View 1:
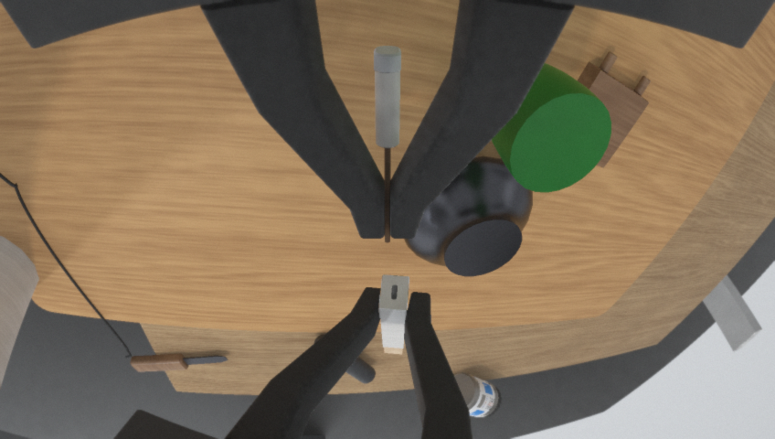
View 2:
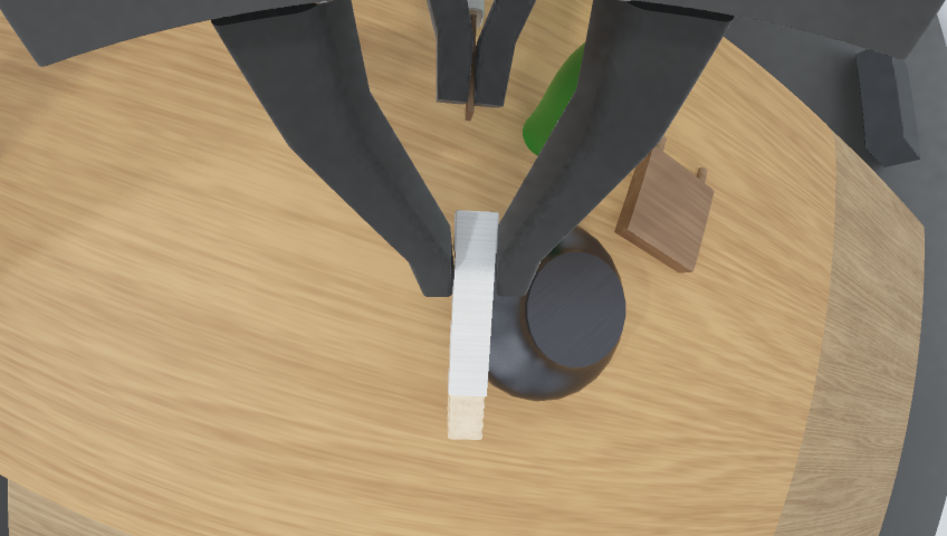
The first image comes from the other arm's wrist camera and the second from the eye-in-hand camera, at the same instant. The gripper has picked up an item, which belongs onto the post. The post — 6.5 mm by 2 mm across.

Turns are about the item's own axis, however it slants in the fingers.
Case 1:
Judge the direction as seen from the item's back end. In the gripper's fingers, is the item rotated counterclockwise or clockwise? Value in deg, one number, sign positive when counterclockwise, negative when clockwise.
-3
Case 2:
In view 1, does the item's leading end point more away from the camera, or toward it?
Toward
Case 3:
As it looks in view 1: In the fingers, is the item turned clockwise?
No
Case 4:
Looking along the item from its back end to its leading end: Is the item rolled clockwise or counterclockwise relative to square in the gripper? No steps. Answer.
Clockwise
